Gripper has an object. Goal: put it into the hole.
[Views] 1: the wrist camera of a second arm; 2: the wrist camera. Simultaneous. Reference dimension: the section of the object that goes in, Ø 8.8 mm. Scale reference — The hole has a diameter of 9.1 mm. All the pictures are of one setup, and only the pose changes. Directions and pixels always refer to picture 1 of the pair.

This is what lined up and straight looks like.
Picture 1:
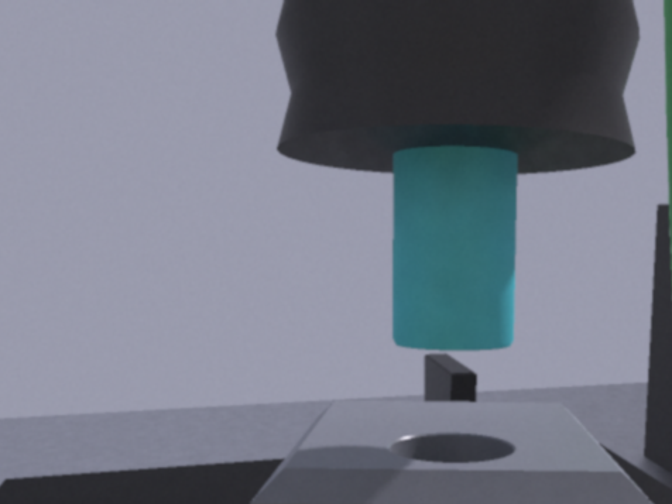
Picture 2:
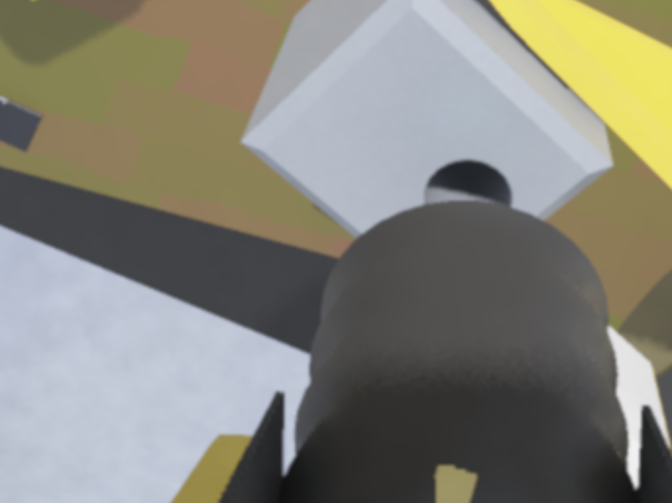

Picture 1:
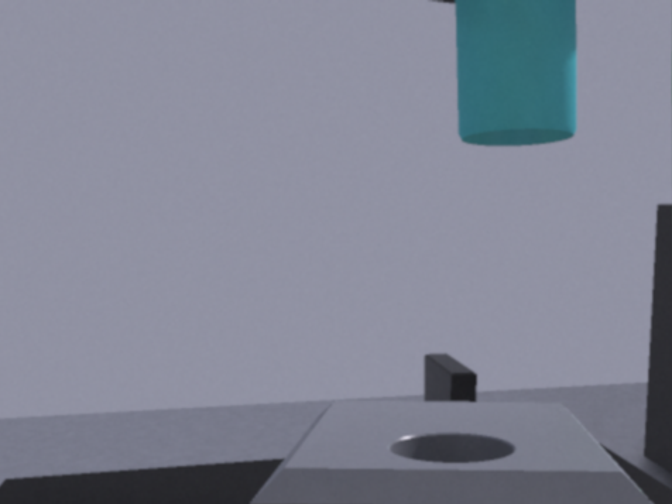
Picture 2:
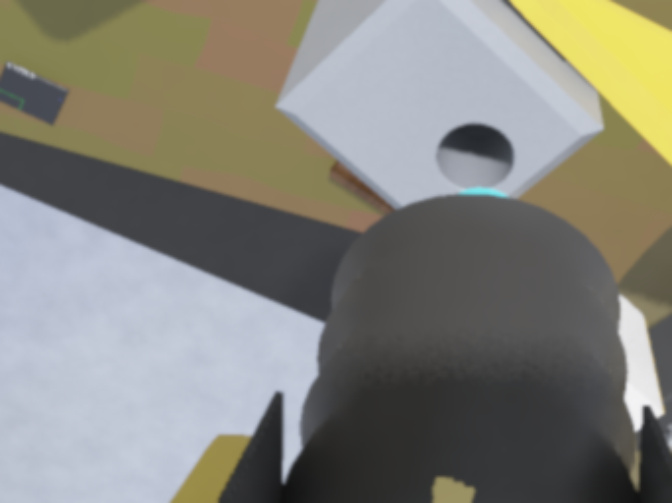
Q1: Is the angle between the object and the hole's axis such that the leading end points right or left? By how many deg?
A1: 2° right
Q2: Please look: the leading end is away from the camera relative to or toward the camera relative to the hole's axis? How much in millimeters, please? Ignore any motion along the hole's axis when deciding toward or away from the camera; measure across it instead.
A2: 3.6 mm away
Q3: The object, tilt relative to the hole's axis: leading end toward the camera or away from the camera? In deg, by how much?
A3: 1° away
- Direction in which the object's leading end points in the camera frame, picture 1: [0.03, 0.99, 0.11]

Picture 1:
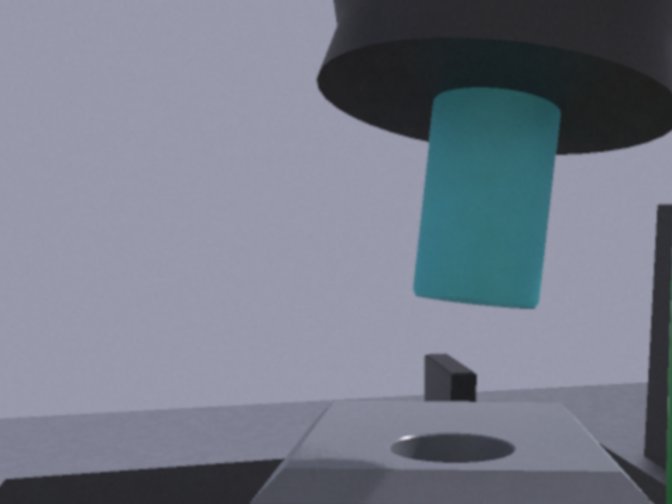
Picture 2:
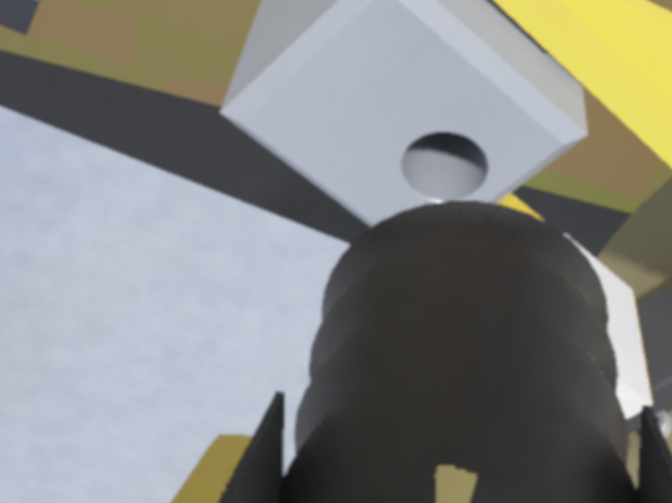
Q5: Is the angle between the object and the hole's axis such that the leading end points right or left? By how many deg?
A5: 6° left
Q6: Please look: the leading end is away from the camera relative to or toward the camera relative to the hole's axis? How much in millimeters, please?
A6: 2.1 mm toward
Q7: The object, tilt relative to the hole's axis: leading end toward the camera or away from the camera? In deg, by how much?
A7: 6° toward
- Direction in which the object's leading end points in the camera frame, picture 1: [-0.11, 0.99, 0.01]

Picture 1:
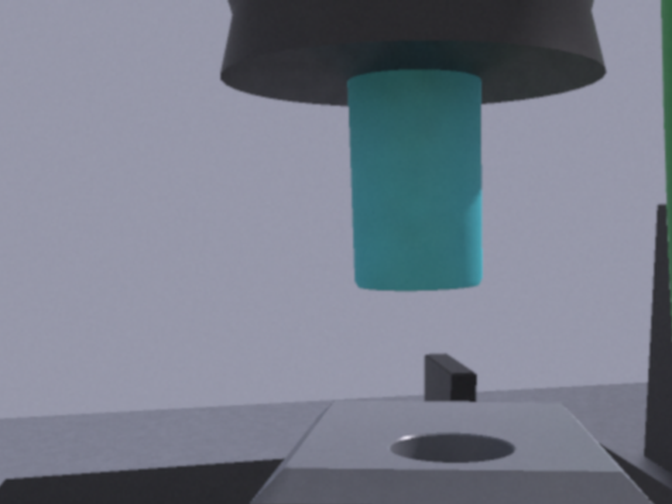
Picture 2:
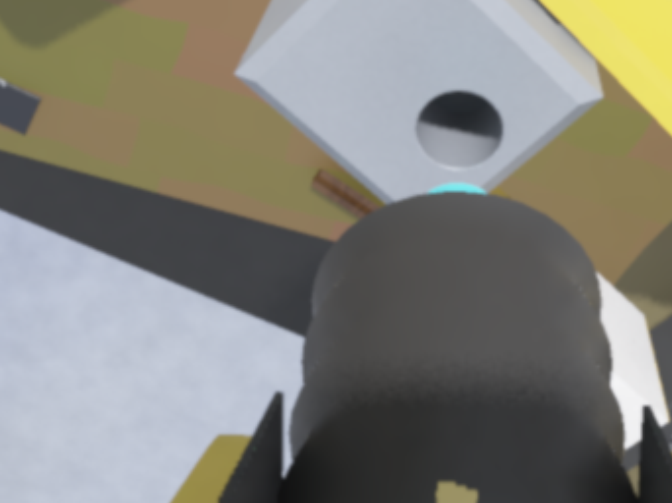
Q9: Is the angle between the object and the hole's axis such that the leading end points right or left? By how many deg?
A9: 2° right
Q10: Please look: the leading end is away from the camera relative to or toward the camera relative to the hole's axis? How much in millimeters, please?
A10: 2.5 mm toward
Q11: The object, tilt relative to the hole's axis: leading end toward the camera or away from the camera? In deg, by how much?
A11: 4° away
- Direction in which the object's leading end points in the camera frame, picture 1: [0.02, 0.99, 0.16]
